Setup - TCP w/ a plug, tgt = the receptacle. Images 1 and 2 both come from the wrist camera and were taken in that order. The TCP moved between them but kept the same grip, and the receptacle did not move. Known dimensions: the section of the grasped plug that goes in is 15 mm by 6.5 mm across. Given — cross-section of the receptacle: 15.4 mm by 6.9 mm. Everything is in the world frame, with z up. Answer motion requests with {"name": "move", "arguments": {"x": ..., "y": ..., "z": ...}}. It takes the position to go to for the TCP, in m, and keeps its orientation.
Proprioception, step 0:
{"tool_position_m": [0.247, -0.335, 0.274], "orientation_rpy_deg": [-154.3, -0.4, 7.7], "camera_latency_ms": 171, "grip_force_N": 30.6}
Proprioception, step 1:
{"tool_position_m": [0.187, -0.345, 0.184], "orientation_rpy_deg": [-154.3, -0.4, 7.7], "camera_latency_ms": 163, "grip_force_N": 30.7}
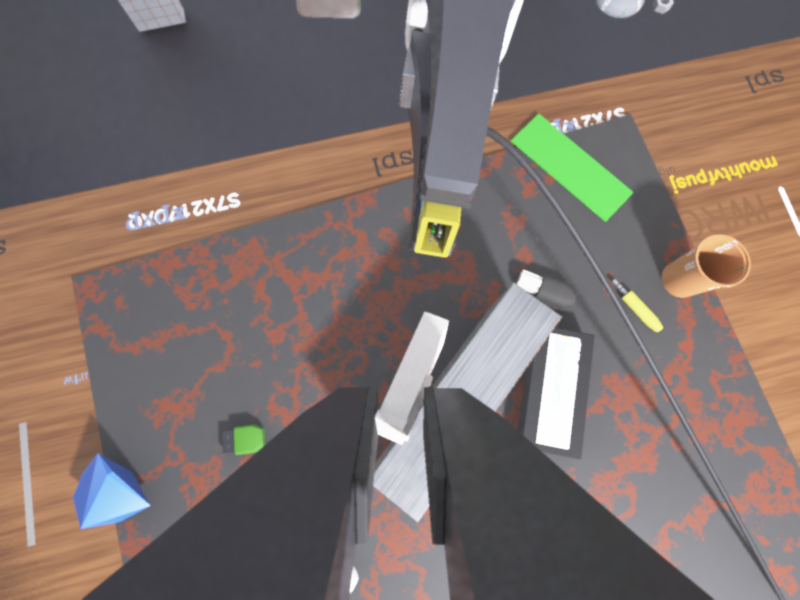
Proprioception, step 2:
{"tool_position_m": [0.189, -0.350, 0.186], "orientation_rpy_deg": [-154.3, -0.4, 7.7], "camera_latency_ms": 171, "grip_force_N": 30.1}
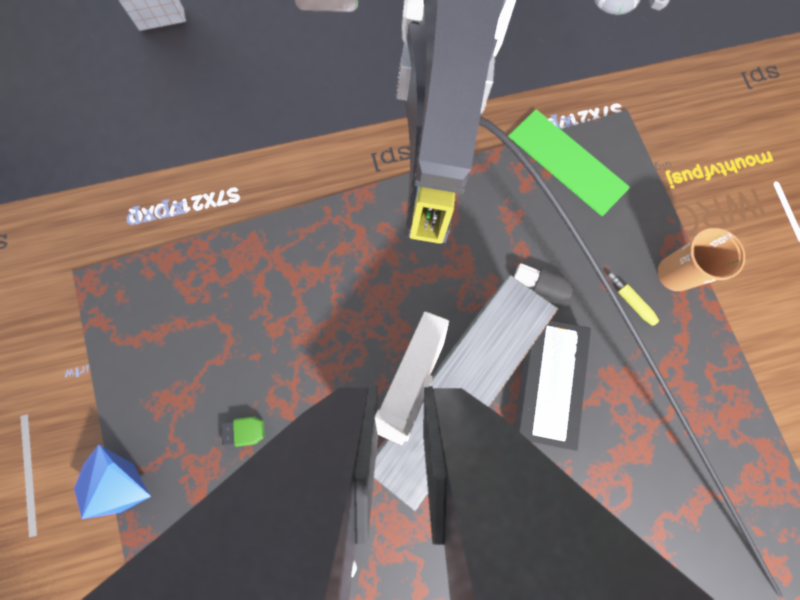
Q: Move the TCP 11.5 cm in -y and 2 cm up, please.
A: {"name": "move", "arguments": {"x": 0.189, "y": -0.465, "z": 0.206}}
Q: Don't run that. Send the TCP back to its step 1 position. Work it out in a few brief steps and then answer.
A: Now at [0.189, -0.350, 0.186]
Move by [-0.002, 0.005, -0.002]
x: 0.189 - 0.002 = 0.187
y: -0.350 + 0.005 = -0.345
z: 0.186 - 0.002 = 0.184
=> {"name": "move", "arguments": {"x": 0.187, "y": -0.345, "z": 0.184}}
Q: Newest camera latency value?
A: 171 ms
